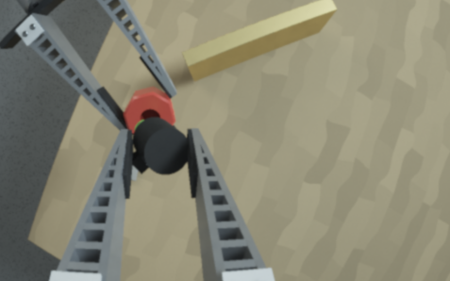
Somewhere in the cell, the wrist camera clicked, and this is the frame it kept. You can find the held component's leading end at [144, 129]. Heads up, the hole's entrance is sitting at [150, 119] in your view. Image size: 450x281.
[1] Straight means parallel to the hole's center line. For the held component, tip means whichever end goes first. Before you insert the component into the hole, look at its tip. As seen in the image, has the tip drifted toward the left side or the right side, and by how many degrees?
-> The left side, 21 degrees
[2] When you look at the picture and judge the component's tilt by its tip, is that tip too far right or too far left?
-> The tip is too far left.
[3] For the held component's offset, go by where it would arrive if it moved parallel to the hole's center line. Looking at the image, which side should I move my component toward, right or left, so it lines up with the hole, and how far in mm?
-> Right, 3.5 mm
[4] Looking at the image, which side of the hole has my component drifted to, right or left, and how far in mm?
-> Left, 3.5 mm
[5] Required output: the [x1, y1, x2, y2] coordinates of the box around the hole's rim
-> [139, 109, 160, 129]
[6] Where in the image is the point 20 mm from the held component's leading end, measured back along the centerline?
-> [155, 139]
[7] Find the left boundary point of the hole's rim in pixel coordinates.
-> [139, 118]
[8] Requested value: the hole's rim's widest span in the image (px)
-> 21
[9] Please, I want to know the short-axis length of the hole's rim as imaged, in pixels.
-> 20
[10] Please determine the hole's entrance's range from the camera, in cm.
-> 23.0 cm
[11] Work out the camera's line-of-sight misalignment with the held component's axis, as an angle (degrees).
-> 27
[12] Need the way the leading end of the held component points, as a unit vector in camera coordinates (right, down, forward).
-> [-0.38, -0.34, 0.86]
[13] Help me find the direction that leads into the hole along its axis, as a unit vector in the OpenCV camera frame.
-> [-0.01, -0.34, 0.94]
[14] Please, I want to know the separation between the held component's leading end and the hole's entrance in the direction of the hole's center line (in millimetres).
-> 22.7
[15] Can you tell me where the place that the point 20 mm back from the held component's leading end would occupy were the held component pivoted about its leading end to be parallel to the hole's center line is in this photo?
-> [142, 140]
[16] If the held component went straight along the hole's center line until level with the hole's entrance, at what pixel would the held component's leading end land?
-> [145, 119]
